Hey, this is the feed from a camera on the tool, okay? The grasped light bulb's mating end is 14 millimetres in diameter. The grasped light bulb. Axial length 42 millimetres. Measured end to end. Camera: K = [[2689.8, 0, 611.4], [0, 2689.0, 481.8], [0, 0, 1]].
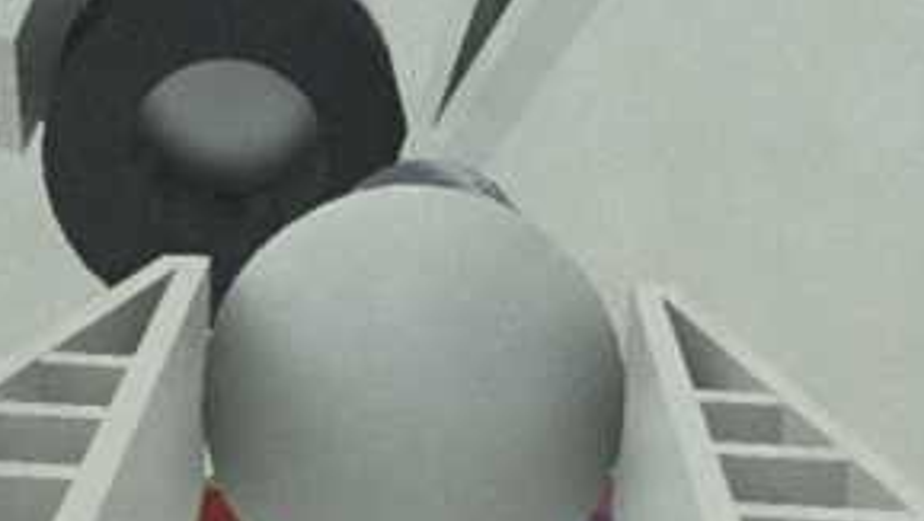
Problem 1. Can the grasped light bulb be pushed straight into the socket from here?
Not yet. Swing the grasped light bulb's rear end 5° to the right, pivoting on its leading end. Shift the grasped light bulb 13 mm to the left and 4 mm nearer to the camera. Then slide it straight in.

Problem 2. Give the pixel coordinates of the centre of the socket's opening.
(227,157)

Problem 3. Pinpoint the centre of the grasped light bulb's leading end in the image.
(427,253)

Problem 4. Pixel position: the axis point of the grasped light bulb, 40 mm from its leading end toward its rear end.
(408,463)

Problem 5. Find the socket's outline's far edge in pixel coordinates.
(239,252)

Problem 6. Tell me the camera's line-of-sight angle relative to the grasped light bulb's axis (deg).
17°

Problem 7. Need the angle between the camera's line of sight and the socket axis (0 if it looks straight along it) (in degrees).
15°

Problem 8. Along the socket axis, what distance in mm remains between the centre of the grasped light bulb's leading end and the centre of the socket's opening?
Can't tell exactly when looking along the axis: about 12 to 33 mm. A look from the side would help.

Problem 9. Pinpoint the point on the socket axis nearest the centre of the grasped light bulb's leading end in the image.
(227,212)

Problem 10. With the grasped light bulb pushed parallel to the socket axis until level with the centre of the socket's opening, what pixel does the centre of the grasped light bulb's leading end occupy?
(414,196)

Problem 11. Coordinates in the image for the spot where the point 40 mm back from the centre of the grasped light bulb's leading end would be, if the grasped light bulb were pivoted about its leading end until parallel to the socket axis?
(475,463)
